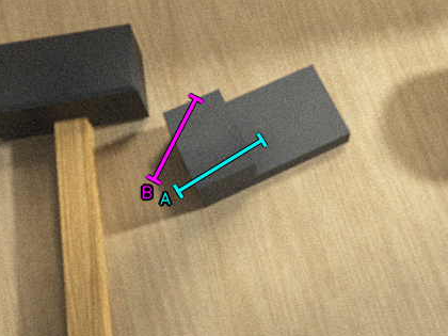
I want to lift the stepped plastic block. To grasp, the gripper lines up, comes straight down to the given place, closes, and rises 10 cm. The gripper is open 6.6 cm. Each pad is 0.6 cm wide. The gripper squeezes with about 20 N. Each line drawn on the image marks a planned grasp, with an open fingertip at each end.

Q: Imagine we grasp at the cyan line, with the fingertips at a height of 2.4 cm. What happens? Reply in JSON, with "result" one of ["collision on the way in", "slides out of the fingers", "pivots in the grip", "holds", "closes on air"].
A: {"result": "holds"}
